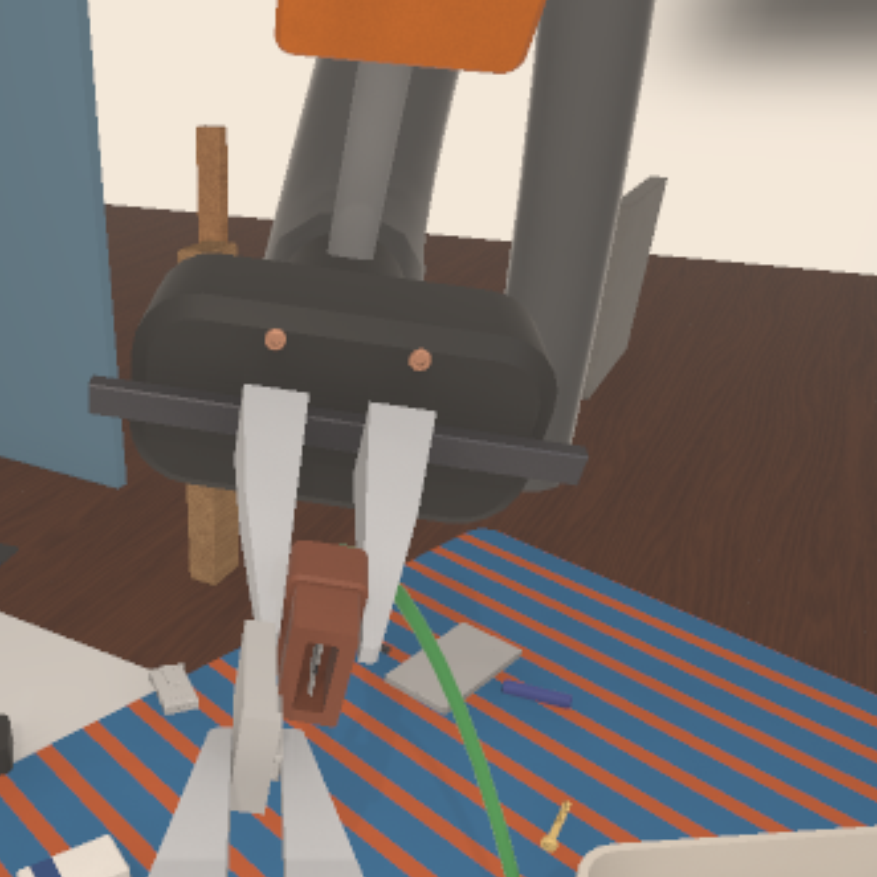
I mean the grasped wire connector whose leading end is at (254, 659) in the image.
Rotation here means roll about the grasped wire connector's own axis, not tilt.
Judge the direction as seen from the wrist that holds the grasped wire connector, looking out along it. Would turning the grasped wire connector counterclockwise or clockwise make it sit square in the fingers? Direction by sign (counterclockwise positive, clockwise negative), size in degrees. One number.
8
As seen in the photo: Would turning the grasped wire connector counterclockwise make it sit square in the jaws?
yes
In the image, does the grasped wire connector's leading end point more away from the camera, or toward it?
away
